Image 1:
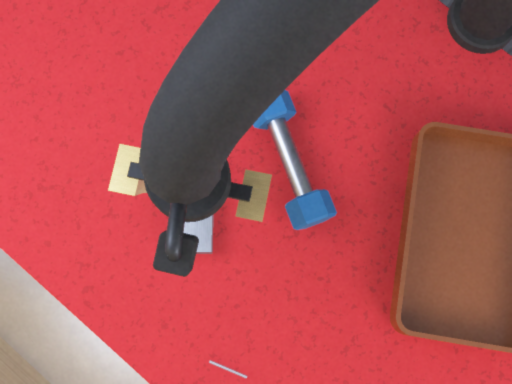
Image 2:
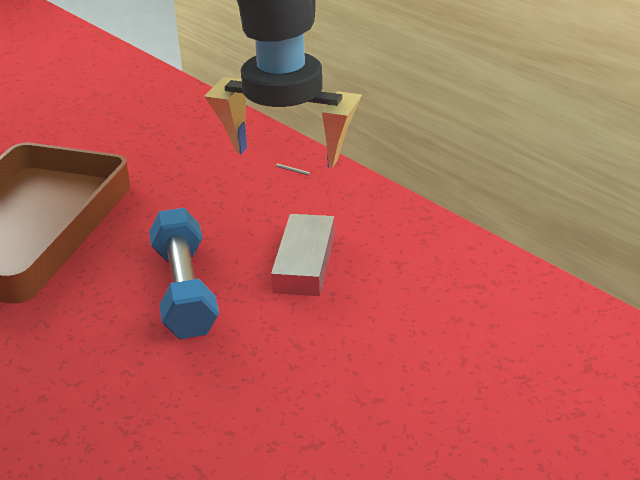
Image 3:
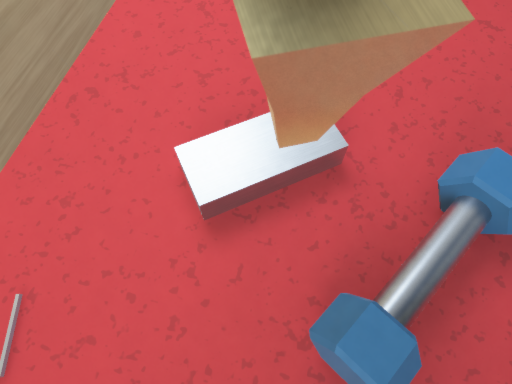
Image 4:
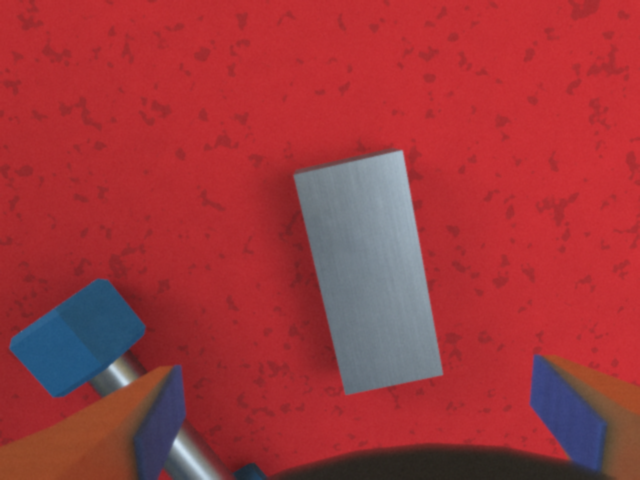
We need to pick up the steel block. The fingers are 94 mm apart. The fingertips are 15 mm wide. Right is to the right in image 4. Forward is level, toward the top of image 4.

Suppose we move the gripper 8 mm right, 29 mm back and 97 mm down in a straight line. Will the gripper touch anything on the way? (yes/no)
no
